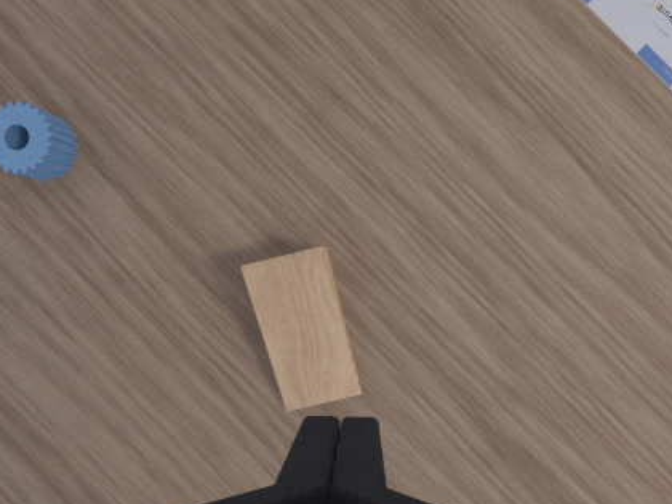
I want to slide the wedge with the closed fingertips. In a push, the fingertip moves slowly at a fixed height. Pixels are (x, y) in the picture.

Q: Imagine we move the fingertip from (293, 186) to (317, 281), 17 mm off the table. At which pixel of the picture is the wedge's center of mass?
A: (300, 311)

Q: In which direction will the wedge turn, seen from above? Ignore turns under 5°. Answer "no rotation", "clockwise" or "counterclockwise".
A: clockwise
